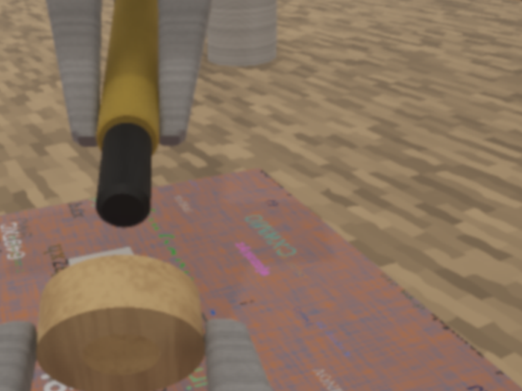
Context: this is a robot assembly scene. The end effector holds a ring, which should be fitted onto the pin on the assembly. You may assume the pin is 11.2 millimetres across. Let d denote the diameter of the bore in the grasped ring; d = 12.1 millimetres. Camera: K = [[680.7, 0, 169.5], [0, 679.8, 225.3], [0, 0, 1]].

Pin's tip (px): (122, 210)

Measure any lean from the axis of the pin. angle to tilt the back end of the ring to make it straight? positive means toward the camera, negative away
+8.8°

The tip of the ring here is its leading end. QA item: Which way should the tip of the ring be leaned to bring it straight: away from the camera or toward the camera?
The tip should be leaned 8.8° away from the camera.

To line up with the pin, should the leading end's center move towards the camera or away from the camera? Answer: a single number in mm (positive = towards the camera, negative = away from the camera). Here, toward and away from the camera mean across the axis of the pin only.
-3.6

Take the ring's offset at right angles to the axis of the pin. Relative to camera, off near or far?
Near
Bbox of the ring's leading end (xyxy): [40, 253, 199, 345]
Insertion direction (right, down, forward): [-0.01, -0.63, 0.77]
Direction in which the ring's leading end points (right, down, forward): [-0.06, -0.75, 0.66]
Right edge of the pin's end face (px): (144, 211)
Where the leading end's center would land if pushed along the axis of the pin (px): (127, 196)
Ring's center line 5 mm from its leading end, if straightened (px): (119, 326)
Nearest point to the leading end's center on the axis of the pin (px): (115, 318)
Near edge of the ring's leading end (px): (125, 253)
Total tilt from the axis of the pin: 9.5 degrees
